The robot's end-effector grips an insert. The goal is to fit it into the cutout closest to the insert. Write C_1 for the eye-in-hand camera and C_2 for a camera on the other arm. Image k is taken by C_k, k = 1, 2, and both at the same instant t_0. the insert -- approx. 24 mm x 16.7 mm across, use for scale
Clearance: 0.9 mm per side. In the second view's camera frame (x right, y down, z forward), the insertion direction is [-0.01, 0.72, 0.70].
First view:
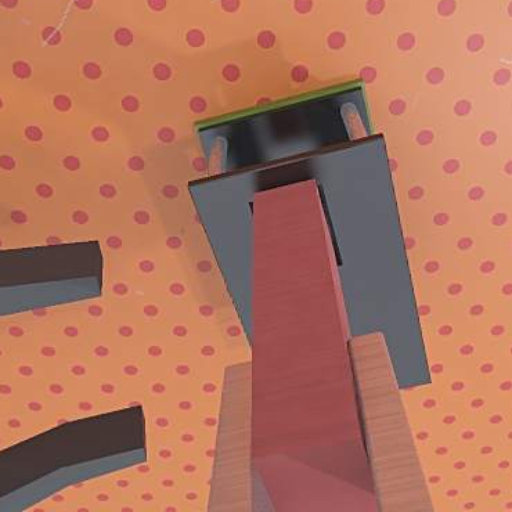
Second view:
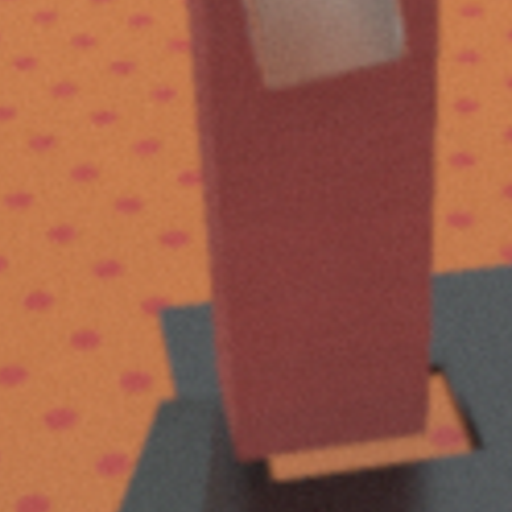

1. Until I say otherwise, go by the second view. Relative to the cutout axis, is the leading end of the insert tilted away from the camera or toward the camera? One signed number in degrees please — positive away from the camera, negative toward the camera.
0
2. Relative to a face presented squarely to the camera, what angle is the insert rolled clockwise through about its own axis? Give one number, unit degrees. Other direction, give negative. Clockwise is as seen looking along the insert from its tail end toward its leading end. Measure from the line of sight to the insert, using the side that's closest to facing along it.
-10
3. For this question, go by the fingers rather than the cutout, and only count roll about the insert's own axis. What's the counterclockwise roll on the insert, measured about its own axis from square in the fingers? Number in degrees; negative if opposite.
0
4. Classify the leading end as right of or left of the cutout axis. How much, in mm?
Left, 5.2 mm
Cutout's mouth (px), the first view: [297, 234]
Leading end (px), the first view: [295, 223]
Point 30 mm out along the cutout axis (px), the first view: [305, 306]
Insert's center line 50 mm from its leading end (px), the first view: [309, 360]
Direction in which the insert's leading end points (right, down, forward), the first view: [-0.03, -0.49, 0.87]
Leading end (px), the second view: [321, 405]
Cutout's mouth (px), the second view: [361, 413]
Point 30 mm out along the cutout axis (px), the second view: [360, 215]
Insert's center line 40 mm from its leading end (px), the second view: [312, 128]
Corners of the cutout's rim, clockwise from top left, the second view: [250, 382], [441, 357], [476, 445], [275, 474]
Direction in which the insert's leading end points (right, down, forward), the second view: [-0.01, 0.71, 0.70]
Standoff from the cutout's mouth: 1.8 mm
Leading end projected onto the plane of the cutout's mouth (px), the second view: [321, 416]
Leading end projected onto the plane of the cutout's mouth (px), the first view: [294, 219]
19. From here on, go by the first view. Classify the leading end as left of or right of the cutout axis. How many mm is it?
Left, 0.3 mm
